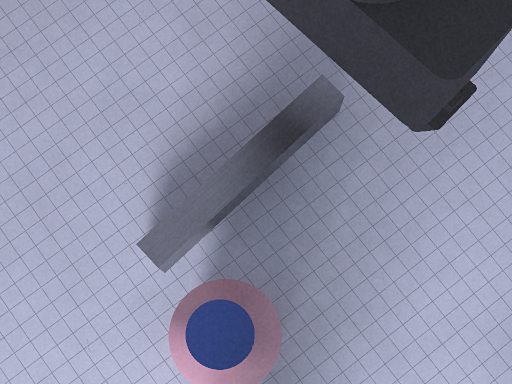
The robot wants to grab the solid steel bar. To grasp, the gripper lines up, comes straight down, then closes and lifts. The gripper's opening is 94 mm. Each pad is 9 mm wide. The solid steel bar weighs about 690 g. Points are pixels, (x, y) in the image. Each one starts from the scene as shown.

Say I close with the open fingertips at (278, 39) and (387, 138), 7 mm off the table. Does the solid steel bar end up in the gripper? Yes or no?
No

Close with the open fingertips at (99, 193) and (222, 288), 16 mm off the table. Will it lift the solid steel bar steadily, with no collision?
No

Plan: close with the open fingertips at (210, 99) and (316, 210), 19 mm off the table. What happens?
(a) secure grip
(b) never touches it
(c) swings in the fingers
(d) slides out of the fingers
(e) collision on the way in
a

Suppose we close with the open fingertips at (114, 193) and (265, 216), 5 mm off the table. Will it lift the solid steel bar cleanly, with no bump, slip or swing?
No

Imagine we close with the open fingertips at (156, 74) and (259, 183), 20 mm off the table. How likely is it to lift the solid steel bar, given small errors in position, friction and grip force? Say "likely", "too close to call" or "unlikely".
too close to call
